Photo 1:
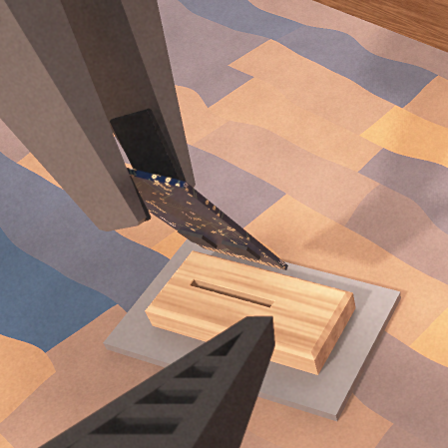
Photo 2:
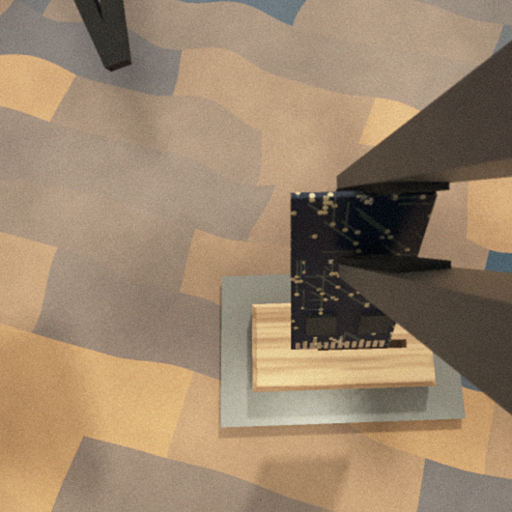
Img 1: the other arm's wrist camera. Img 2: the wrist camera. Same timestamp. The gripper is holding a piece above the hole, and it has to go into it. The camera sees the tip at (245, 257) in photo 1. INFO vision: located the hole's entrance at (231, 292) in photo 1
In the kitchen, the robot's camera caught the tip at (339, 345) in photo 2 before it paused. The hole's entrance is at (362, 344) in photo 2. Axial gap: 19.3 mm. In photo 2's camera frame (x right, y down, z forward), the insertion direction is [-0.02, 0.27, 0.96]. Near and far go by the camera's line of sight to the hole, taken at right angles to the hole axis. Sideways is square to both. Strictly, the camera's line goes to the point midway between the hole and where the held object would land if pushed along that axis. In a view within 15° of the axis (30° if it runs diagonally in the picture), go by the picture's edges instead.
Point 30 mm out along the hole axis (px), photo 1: (206, 224)
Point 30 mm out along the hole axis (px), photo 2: (380, 342)
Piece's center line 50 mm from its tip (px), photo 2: (357, 231)
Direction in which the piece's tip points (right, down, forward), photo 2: [0.00, 0.68, 0.74]
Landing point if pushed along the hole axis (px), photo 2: (332, 346)
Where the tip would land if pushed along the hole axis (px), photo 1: (258, 299)
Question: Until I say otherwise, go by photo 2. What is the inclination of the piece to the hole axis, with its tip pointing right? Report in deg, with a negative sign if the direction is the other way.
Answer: 1
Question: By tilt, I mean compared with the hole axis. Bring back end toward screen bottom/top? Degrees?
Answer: Toward screen bottom, 27°
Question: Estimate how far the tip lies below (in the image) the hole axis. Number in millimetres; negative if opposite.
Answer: 0.6
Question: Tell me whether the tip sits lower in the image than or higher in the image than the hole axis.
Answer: Lower
